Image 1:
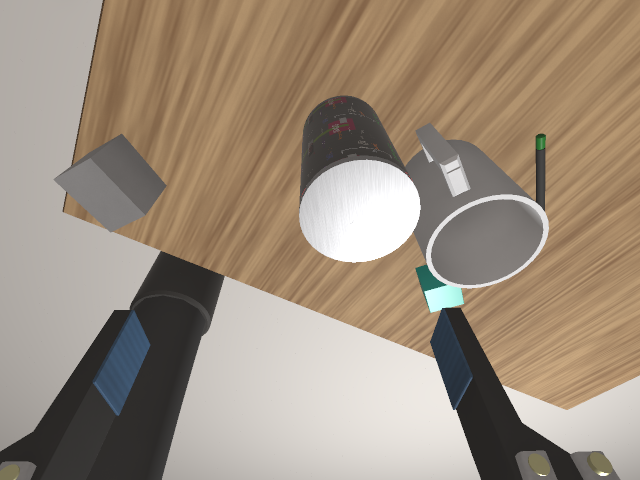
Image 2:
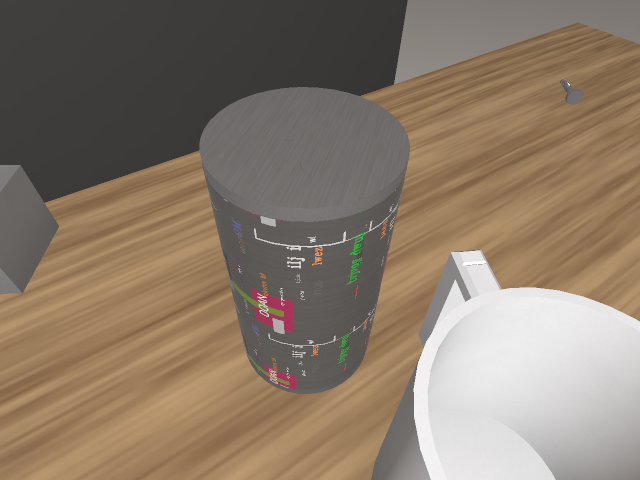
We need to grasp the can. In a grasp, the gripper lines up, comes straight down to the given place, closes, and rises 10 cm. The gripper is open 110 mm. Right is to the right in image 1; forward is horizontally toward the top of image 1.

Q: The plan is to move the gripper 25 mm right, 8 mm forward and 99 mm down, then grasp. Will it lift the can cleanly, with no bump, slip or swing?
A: Yes.
